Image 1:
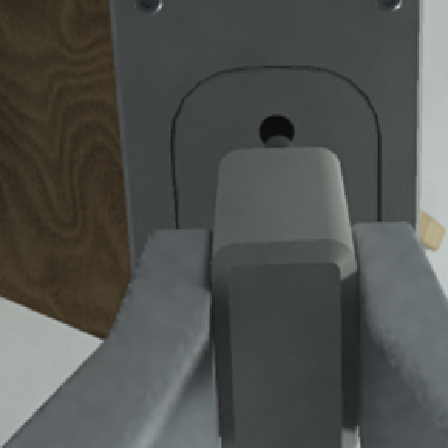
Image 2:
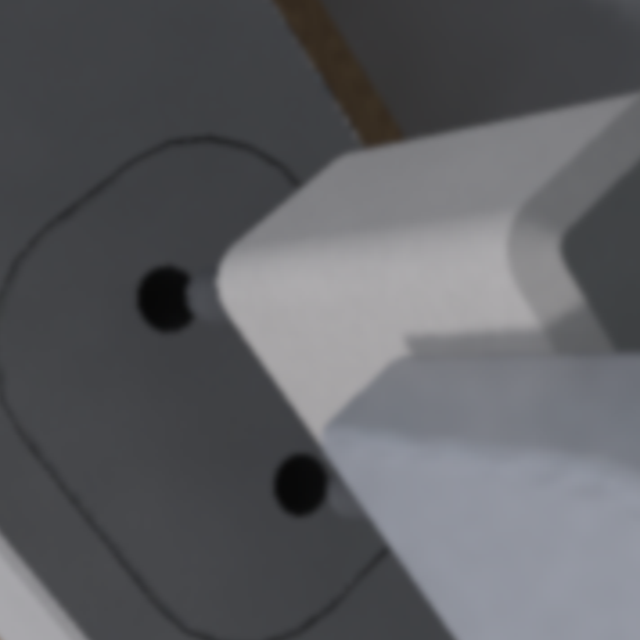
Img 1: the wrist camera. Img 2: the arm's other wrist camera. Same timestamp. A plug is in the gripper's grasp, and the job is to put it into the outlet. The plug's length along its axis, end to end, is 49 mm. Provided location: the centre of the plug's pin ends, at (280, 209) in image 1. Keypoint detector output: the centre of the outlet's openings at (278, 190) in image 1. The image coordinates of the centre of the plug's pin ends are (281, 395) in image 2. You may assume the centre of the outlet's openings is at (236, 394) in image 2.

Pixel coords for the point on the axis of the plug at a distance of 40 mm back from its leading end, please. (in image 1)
(285, 339)
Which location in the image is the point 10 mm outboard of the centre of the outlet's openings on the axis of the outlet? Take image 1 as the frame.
(279, 215)
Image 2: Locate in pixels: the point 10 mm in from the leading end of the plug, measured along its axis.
(352, 395)
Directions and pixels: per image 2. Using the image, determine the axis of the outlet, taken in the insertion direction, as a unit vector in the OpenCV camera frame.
[-0.64, 0.00, 0.77]
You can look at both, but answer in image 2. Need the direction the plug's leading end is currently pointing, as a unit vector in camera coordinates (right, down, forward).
[-0.64, 0.00, 0.77]
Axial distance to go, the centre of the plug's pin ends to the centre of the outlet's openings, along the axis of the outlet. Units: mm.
7 mm
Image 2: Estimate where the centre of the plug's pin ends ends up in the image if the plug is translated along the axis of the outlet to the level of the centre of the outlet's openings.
(234, 395)
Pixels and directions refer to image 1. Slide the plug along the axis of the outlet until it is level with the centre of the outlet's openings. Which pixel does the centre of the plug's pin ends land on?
(279, 190)
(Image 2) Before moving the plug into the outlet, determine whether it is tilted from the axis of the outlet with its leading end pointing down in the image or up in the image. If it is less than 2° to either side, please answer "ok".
ok
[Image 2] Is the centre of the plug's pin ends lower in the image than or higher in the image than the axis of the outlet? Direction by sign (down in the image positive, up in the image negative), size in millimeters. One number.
0
